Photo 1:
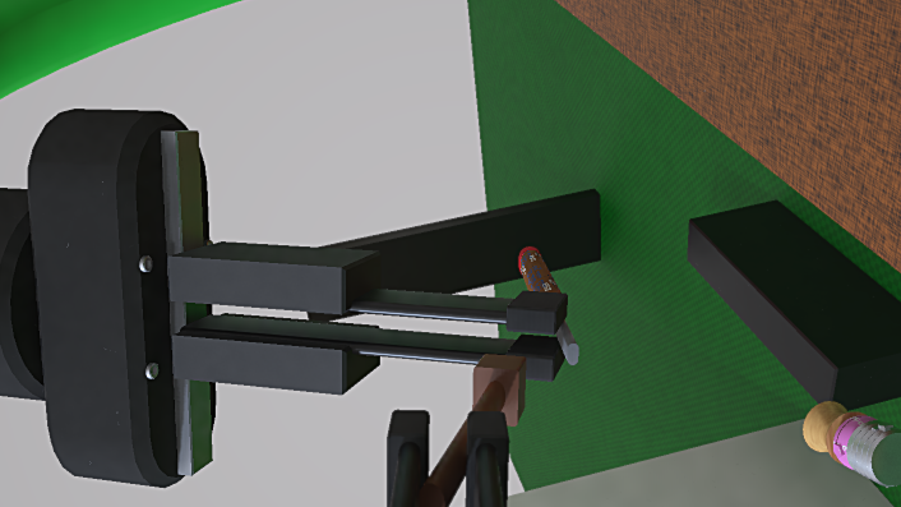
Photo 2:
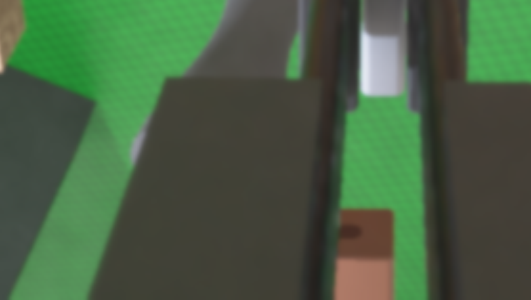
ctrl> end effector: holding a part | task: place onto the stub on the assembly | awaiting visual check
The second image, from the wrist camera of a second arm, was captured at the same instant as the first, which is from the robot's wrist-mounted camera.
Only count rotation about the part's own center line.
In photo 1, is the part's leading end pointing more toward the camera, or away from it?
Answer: away
